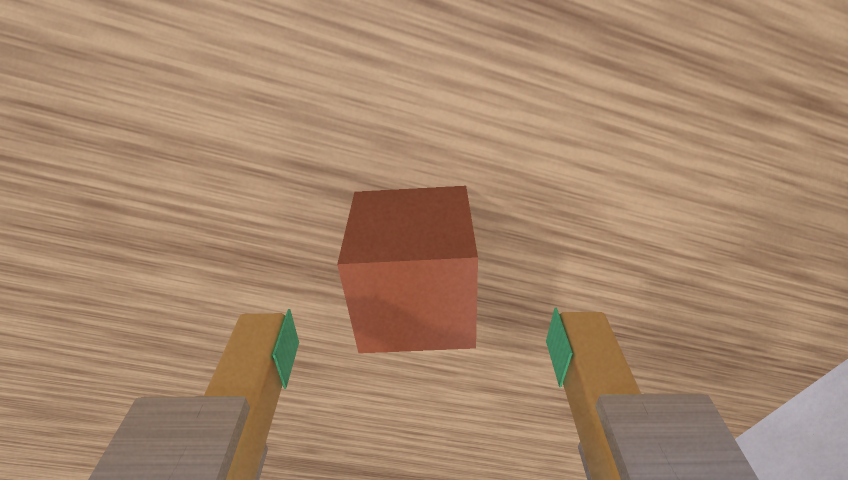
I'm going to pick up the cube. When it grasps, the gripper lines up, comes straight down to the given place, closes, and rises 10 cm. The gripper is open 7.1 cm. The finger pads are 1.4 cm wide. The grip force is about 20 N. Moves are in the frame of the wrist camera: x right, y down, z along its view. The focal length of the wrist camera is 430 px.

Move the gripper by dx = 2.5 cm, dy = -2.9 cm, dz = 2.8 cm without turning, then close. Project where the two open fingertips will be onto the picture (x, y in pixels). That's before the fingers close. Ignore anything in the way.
(391, 225) and (597, 224)

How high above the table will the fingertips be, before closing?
2.3 cm

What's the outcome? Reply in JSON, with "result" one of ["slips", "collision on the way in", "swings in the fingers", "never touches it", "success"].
{"result": "collision on the way in"}

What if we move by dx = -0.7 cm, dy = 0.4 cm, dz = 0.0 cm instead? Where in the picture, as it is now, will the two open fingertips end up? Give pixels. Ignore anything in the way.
(270, 339) and (525, 338)

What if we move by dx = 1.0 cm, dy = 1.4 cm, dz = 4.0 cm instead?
(354, 342) and (544, 341)
